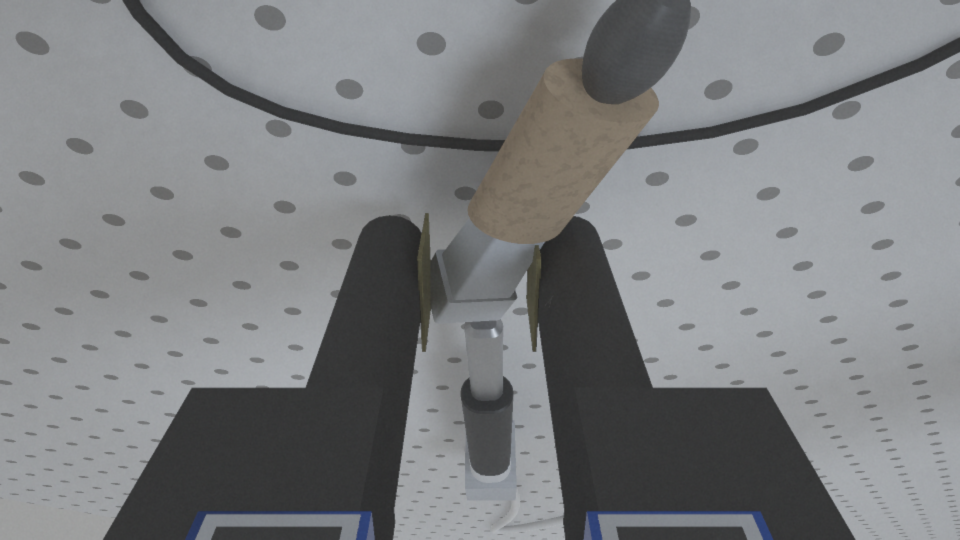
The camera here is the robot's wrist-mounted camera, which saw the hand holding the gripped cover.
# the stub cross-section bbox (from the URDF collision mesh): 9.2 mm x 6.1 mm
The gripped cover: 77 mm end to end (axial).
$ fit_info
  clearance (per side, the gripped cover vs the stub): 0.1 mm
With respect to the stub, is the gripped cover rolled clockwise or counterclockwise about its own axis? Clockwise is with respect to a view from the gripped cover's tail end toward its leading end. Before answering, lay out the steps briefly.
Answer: Across its leading end, its midline runs from (428, 298) to (494, 295)
Matched to the stub, that would run from (427, 290) to (495, 302)
So it's rolled about 14° counterclockwise
Answer: Counterclockwise

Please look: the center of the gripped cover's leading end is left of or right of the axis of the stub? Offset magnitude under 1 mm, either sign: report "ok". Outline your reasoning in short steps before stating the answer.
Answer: Leading end at (461, 296), stub at (483, 323)
Gap along the axis ≈ 13.6 mm
Pushed straight on, it lands at (464, 324)
Its miss has a component of 18.8 px left
Scale that way ≈ 4.32 px/mm
Offset = 18.8 / 4.32 = 4.4 mm
Answer: Left

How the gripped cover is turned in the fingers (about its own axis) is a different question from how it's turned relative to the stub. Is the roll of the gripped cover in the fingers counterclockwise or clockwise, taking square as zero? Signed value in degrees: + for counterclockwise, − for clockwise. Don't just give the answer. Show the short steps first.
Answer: Across its leading end, its midline runs from (428, 298) to (494, 295)
Square in the fingers, that would run from (427, 289) to (495, 303)
So it's rolled about 15° counterclockwise
Answer: 15

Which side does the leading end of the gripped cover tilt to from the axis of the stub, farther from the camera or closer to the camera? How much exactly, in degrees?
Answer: 1 degree closer

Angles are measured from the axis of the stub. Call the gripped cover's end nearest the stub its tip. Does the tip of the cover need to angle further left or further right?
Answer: Further right

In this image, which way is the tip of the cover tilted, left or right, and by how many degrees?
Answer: Left, 22 degrees
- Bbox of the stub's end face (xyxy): [470, 317, 496, 329]
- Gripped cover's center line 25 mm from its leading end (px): (506, 231)
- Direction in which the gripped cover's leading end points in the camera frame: [-0.35, 0.51, 0.78]
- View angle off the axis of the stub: 26 degrees
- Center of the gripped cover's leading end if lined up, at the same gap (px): (482, 295)
